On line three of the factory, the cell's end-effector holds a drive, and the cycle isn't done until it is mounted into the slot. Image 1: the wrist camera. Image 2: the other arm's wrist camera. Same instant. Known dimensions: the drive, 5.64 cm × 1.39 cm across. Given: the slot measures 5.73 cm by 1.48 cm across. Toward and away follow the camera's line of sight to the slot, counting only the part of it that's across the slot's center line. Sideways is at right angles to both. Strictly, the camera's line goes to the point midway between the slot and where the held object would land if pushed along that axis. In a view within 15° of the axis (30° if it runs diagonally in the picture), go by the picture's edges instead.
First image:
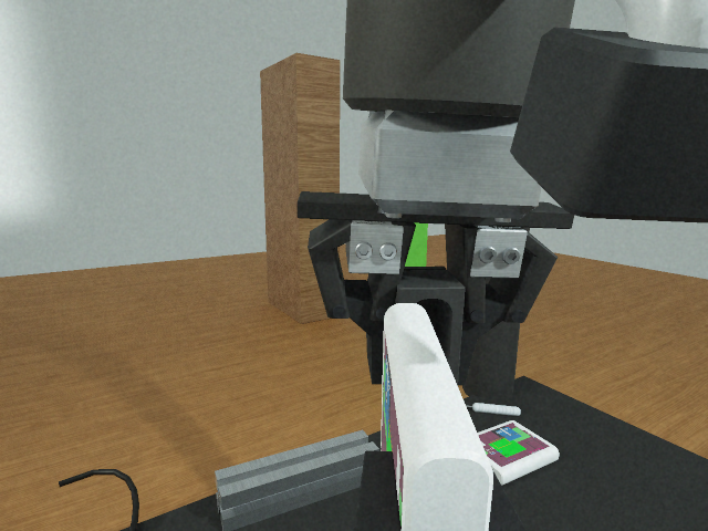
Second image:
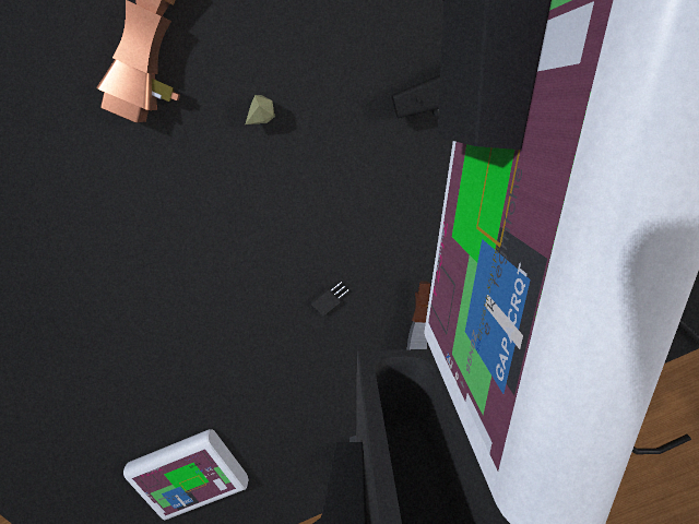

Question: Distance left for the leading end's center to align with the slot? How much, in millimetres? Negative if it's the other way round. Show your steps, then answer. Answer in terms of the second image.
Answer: Leading end at [486, 402], slot at [424, 435]
Gap along the axis ≈ 9.6 mm
Pushed straight in, it lands at [481, 444]
Its miss has a component of 58.3 px right
Scale that way ≈ 5.38 px/mm
Offset = 58.3 / 5.38 = 10.8 mm
Answer: 10.8
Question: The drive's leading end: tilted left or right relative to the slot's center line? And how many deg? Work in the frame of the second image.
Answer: left, 4°
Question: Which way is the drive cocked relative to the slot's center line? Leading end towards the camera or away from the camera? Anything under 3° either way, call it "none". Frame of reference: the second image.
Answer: none
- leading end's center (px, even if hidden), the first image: [403, 383]
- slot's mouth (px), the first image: [427, 375]
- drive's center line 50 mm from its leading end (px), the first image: [425, 501]
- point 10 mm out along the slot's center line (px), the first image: [434, 390]
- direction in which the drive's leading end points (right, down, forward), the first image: [0.01, -0.25, 0.97]
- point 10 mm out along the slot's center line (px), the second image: [427, 392]
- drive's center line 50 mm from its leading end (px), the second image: [549, 116]
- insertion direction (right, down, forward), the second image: [0.00, 0.94, 0.33]
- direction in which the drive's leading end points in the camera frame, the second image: [-0.08, 0.94, 0.33]
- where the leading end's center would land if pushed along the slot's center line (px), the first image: [398, 369]
